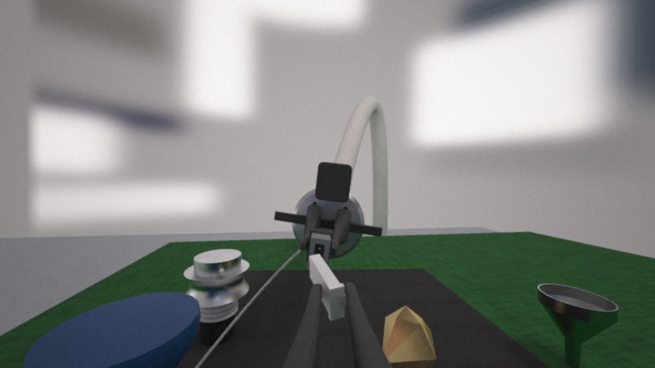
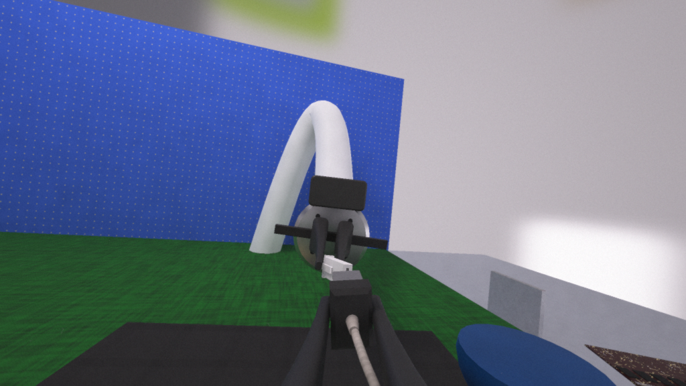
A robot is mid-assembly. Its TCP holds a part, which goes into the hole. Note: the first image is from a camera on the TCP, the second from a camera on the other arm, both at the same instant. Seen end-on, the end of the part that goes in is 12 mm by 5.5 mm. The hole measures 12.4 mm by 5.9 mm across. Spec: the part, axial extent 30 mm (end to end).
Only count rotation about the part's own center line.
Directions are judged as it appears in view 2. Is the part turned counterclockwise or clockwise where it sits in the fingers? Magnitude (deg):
counterclockwise, 1 deg
